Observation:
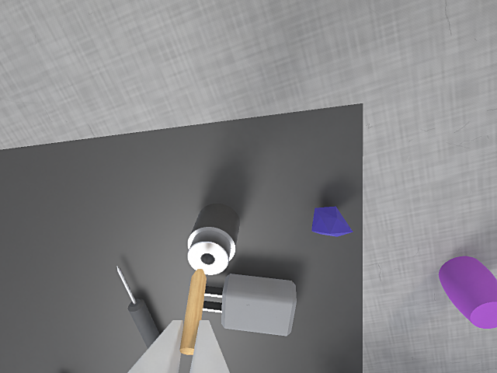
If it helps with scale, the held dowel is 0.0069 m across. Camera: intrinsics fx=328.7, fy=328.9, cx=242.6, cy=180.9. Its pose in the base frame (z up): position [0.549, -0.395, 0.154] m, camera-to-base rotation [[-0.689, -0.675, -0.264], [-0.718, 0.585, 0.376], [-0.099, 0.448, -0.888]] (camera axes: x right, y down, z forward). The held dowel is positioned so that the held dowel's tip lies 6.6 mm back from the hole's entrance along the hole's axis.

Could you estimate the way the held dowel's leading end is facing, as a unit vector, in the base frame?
[0.24, -0.14, -0.96]
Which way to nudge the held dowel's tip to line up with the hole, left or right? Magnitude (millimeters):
right, 1.9 mm
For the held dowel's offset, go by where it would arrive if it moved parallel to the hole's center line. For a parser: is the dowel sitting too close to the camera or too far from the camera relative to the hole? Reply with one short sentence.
It is too far from the camera.
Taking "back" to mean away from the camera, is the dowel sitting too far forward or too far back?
too far back
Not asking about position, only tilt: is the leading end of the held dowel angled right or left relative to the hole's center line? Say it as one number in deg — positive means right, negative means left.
-7.9
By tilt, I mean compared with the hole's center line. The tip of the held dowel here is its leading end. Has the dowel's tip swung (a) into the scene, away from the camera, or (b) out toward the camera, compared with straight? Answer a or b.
b
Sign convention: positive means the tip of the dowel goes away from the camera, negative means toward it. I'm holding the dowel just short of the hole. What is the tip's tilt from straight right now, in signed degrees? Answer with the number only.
-14.1
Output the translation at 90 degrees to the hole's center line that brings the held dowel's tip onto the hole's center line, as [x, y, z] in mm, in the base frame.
[-0.7, -2.6, 0.0]
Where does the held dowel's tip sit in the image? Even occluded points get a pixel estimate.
(200, 270)
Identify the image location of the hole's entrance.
(207, 259)
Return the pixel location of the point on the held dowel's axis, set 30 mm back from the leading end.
(190, 336)
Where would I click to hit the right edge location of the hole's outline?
(214, 261)
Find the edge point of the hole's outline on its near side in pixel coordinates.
(209, 253)
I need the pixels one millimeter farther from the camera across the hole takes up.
1.6
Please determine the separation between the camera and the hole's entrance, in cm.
16.4 cm
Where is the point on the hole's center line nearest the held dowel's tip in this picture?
(205, 268)
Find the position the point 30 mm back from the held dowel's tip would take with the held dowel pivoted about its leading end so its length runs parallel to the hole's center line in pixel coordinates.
(183, 324)
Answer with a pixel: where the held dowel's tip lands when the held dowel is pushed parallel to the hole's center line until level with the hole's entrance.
(203, 260)
